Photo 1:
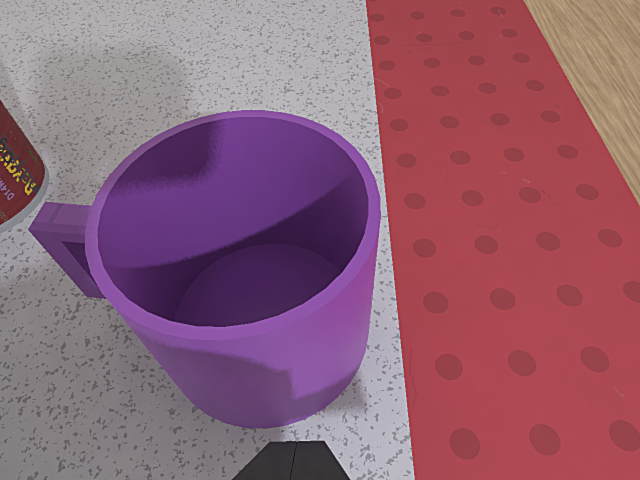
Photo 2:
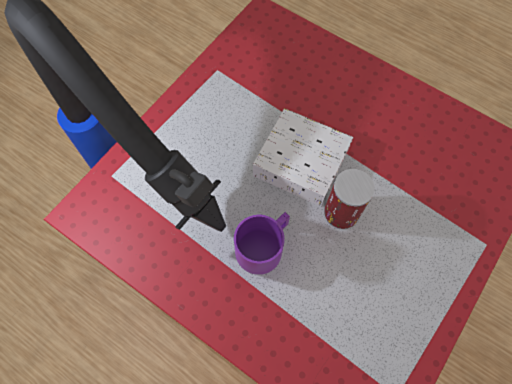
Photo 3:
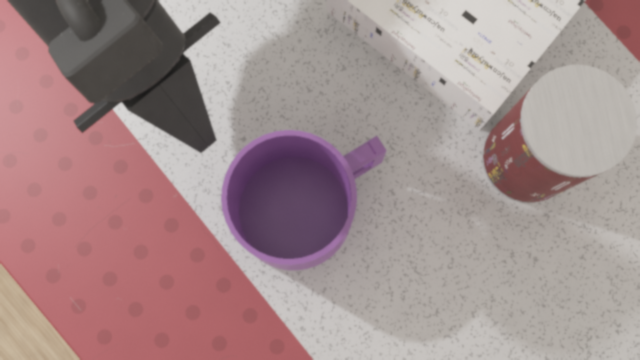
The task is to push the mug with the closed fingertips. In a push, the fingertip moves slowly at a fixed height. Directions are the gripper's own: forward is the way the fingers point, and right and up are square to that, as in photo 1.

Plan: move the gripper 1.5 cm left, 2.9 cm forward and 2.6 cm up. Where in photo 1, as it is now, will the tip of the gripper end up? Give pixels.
(252, 324)

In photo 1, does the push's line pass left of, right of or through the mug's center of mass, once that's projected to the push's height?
Through it

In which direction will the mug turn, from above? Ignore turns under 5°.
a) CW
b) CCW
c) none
c

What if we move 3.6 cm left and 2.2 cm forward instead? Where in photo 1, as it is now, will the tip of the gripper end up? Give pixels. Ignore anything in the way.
(181, 417)

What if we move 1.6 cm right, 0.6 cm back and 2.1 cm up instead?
(364, 397)

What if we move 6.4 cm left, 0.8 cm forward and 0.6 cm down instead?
(68, 466)

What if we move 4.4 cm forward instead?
(306, 377)

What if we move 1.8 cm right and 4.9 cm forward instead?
(358, 370)
